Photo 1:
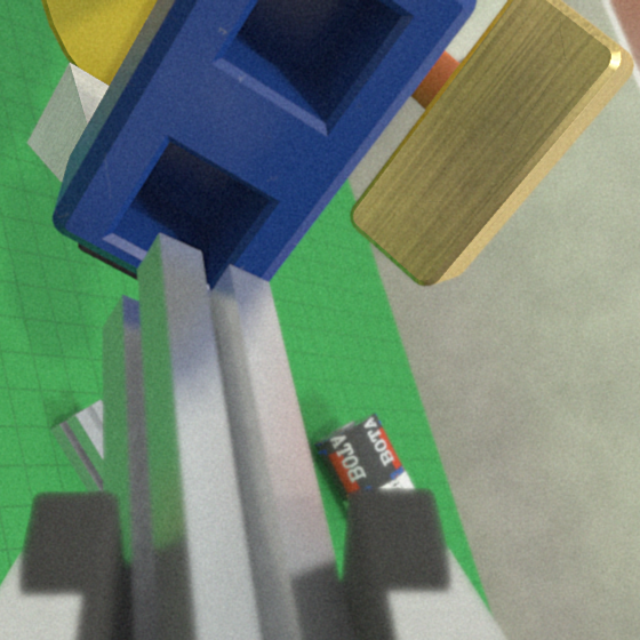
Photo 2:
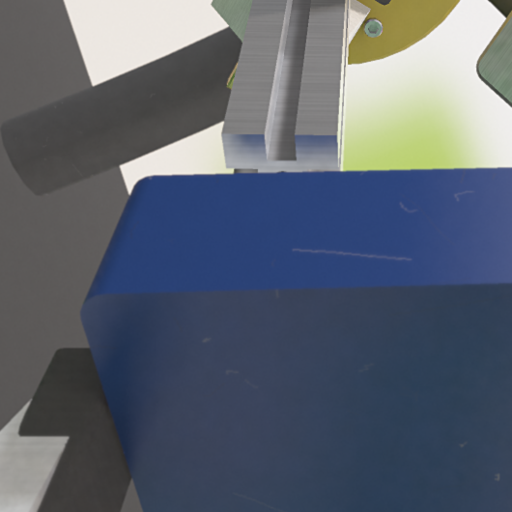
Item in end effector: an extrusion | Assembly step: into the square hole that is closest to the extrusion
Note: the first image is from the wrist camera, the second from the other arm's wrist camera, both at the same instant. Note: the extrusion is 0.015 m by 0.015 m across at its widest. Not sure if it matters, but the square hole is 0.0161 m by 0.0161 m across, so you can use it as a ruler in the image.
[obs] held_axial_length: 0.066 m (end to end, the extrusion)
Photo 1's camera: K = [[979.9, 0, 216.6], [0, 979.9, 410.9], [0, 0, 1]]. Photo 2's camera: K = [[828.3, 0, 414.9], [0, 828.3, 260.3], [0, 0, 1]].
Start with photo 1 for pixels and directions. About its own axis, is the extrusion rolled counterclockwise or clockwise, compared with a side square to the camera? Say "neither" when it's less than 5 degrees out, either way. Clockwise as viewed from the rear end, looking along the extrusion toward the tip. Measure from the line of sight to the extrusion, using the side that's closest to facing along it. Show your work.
Across its tip, its midline runs from (129,282) to (237,327)
Square to the camera, that would run from (123,312) to (245,298)
So it's rolled about 35° clockwise
=> Clockwise

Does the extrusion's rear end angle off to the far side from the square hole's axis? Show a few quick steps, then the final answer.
If it were straight, the extrusion would be seen about 32° from end-on
It's seen about 35° from end-on
Its rear end leans 35 - 32 = 3° to the far side, so its tip points to the near side
=> Yes

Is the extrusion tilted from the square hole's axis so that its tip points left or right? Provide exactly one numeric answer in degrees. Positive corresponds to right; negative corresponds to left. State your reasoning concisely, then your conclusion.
Tip at (184,305)
30 mm back along its center line: (205,478)
If it were straight, that would be at (177,467)
The difference has a component of 28.9 px right
At about 10.15 px/mm, that's 28.9 / 10.15 = 2.8 mm
Its rear end leans asin(2.8 / 30) = 5° that way, so its tip points left
=> -5

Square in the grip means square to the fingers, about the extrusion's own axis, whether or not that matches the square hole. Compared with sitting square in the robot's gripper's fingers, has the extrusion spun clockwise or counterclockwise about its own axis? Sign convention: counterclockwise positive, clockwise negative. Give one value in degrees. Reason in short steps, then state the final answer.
Across its tip, its midline runs from (129,282) to (237,327)
Square in the fingers, that would run from (123,309) to (245,301)
So it's rolled about 31° clockwise
=> -31

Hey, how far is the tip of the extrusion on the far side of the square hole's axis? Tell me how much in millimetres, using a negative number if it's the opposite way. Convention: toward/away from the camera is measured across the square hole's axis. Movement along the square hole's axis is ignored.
0.3

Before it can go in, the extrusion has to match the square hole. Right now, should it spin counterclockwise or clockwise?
clockwise

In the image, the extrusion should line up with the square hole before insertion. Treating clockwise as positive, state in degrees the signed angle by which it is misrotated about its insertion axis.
-2°
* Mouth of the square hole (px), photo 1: (190,220)
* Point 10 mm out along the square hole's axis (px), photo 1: (188,255)
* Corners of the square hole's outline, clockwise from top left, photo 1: (169,144), (270,203), (208,289), (111,236)
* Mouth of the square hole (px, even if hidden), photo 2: (270,280)
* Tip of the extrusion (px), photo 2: (283,180)
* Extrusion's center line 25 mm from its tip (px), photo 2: (296,83)
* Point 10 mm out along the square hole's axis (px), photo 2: (278,230)
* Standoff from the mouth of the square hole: 21.9 mm
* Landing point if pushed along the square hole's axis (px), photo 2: (267,280)
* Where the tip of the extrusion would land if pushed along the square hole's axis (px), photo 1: (188,222)

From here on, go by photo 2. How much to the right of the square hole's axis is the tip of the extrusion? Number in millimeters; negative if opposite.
-0.4
